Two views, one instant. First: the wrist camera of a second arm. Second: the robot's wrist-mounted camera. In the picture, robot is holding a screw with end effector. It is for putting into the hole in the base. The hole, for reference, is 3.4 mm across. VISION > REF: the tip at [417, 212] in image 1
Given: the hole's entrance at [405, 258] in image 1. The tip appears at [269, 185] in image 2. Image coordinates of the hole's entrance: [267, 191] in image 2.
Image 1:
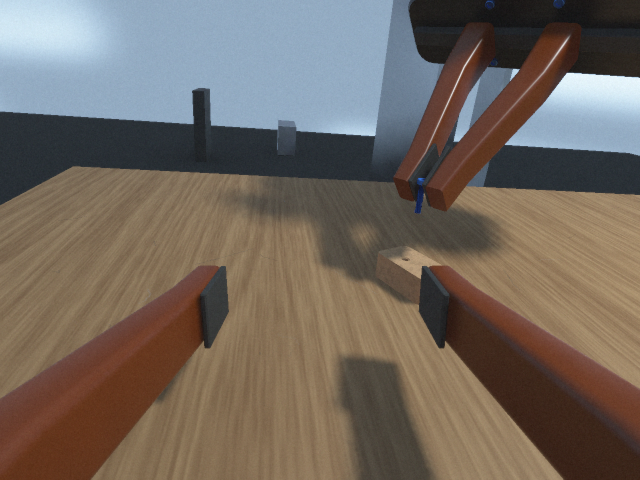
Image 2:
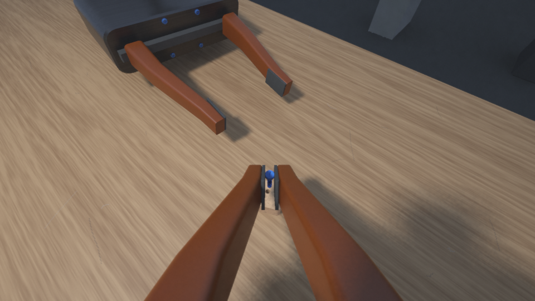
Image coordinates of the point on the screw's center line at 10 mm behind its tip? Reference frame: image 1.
[421, 192]
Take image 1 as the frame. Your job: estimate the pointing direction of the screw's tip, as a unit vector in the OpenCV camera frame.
[-0.08, 0.91, 0.40]
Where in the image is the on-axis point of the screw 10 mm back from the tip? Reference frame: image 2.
[269, 179]
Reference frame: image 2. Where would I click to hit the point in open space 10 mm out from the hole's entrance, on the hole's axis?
[267, 185]
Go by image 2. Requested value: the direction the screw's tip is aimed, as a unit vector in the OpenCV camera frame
[0.00, 0.55, 0.84]
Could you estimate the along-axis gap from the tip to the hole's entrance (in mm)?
22.5 mm
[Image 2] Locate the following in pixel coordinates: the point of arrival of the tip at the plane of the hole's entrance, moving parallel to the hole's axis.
[269, 198]
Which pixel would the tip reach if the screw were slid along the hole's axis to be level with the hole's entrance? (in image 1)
[409, 254]
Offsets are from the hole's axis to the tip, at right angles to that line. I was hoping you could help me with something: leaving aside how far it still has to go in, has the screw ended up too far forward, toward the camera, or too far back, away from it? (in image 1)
back
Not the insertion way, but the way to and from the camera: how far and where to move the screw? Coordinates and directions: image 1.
5.9 mm closer to the camera
